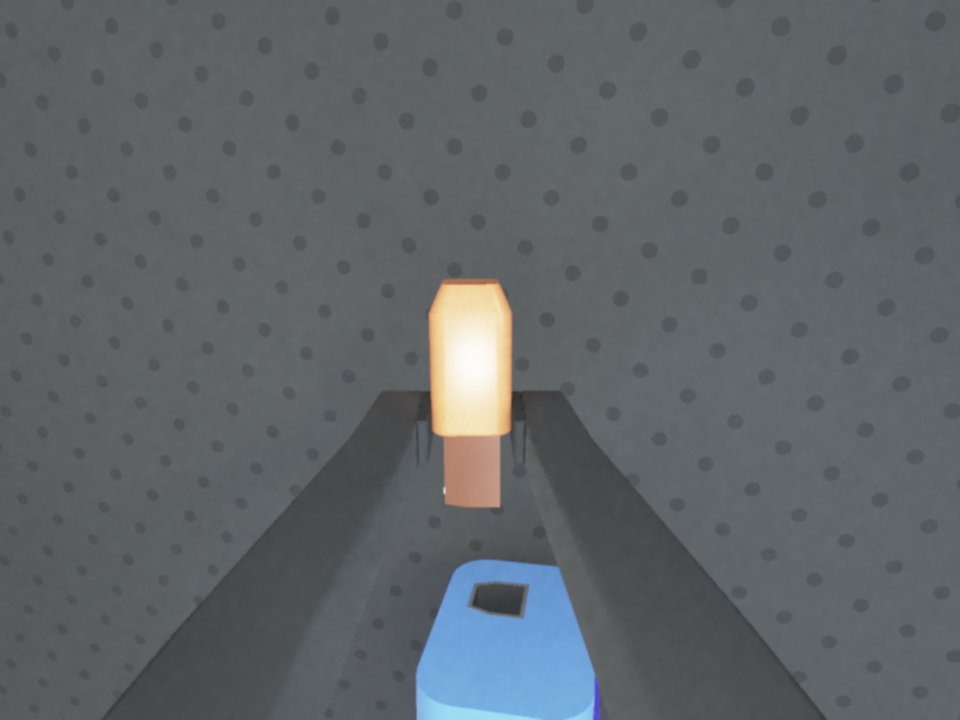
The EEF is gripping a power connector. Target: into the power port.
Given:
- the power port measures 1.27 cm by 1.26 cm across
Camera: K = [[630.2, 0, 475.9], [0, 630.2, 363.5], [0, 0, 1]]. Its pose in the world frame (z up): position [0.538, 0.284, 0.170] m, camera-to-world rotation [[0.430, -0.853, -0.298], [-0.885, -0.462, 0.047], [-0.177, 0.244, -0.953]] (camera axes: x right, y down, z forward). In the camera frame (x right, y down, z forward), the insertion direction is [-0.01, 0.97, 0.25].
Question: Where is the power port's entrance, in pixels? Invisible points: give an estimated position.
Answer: [498, 597]
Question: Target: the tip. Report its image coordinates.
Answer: [472, 495]
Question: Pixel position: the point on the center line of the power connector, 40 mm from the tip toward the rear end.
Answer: [470, 326]
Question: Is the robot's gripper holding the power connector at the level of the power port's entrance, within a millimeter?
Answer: no
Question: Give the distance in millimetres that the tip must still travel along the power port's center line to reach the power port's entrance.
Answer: 33.7 mm
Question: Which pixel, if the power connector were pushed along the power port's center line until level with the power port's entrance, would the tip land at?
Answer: [471, 621]
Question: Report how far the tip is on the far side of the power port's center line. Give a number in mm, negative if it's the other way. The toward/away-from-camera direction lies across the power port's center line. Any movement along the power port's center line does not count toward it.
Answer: -9.7
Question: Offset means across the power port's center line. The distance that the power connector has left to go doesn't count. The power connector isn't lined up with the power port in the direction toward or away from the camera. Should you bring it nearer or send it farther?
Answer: Farther
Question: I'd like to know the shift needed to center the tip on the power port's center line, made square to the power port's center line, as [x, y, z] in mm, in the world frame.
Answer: [2.2, -4.5, -10.7]
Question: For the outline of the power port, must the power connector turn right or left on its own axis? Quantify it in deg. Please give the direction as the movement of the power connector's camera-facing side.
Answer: left, 10°
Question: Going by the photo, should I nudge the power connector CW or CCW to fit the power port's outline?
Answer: Nudge it 10° CW.
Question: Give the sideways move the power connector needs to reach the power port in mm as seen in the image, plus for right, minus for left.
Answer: +6.6 mm
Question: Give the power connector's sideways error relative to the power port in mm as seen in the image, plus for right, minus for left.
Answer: -6.6 mm
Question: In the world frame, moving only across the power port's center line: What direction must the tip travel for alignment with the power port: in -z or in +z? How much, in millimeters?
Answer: -z, 10.7 mm
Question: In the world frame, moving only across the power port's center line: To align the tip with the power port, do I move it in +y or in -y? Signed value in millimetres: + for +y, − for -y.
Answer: -4.5
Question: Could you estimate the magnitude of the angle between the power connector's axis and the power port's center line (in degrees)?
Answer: 1°
